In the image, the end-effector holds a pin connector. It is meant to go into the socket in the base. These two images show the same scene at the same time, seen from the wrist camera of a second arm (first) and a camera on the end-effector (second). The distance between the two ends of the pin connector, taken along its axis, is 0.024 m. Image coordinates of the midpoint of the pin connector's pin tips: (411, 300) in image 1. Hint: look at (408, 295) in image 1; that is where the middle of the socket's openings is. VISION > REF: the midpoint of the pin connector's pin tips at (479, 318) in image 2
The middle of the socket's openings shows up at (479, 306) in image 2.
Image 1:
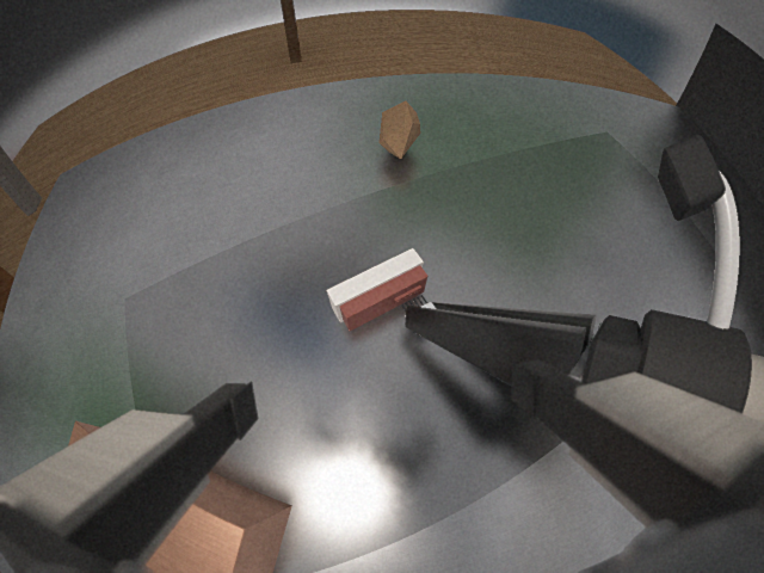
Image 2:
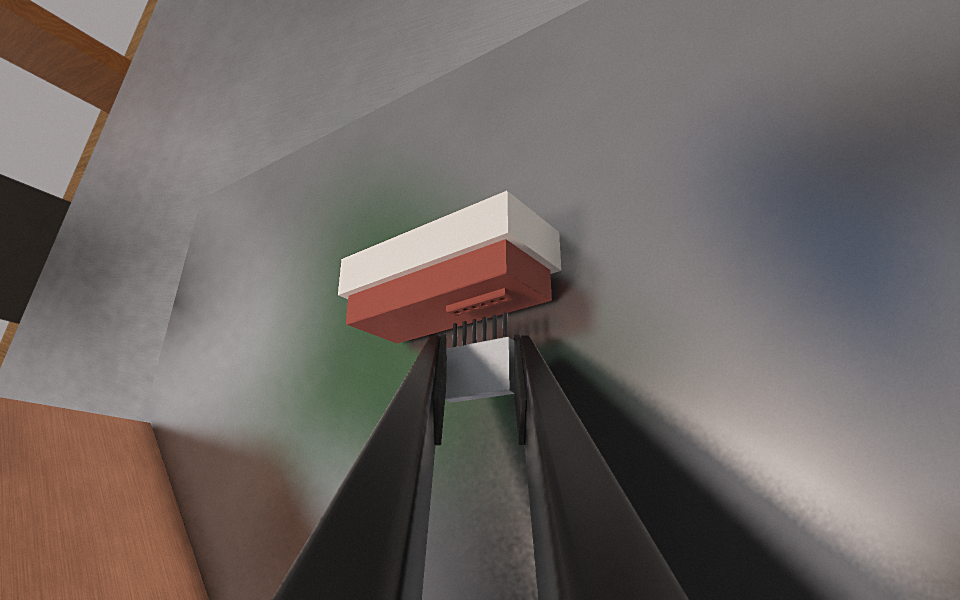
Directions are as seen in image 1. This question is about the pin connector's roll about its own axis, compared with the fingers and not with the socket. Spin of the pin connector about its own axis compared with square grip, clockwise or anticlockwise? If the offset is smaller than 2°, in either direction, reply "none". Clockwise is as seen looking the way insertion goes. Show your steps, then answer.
Across its leading end, its midline runs from (401, 305) to (421, 295)
Square in the fingers, that would run from (403, 301) to (419, 299)
So it's rolled about 30° anticlockwise
Answer: anticlockwise
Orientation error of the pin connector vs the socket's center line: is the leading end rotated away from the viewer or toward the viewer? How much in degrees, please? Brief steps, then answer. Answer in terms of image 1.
If it were straight, the pin connector would be seen about 70° from end-on
It's seen about 70° from end-on
Its tail end leans 70 - 70 = 0°
Answer: 0°
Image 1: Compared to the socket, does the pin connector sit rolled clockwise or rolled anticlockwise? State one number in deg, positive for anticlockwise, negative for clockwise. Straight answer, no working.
-7
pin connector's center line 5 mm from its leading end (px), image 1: (415, 305)
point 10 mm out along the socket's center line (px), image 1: (415, 306)
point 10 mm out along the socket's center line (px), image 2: (479, 336)
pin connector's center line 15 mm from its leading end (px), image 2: (479, 366)
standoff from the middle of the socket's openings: 4.3 mm
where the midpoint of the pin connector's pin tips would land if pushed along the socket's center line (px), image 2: (479, 305)
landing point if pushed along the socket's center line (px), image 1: (408, 295)
